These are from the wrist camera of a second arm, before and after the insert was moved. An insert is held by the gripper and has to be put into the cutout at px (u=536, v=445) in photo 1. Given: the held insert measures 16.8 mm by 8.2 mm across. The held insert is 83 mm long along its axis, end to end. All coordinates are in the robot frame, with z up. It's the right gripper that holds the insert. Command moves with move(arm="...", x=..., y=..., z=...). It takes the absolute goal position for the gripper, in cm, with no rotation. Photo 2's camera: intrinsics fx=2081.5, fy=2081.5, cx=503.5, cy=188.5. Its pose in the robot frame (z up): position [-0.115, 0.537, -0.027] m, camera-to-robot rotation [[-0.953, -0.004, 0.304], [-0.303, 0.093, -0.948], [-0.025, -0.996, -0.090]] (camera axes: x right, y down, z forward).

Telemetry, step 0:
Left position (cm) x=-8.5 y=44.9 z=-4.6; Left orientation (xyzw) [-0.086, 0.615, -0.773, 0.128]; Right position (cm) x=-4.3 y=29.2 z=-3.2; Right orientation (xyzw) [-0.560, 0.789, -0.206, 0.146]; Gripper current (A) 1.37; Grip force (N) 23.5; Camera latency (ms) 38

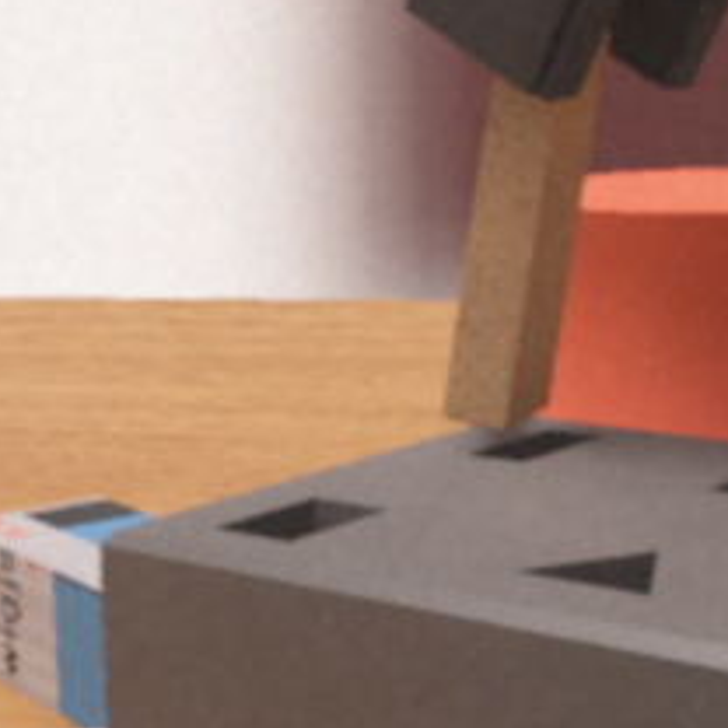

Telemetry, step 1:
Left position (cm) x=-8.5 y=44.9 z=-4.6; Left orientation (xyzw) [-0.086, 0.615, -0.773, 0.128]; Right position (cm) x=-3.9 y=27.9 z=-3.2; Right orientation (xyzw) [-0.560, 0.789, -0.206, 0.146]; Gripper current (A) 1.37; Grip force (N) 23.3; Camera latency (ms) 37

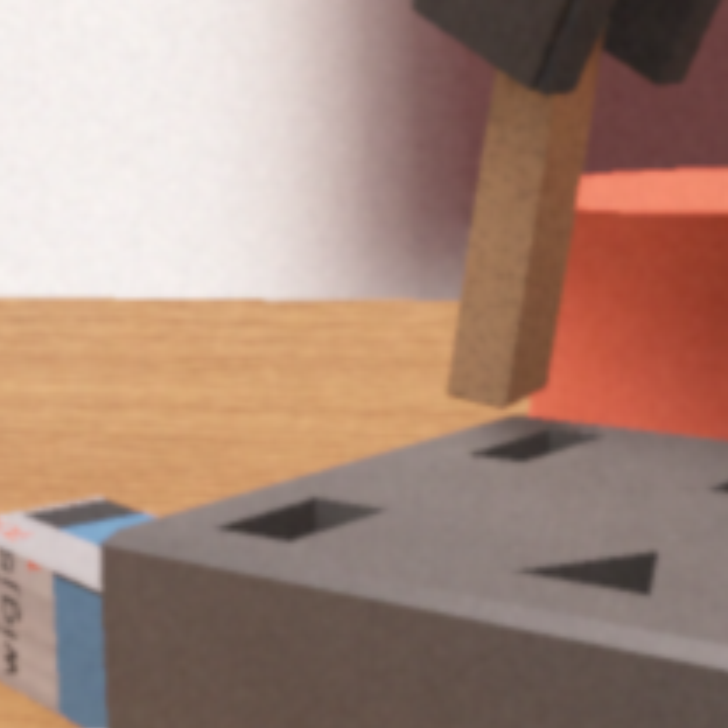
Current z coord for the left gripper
-4.6
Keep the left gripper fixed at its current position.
move(arm="left", x=-8.5, y=44.9, z=-4.6)
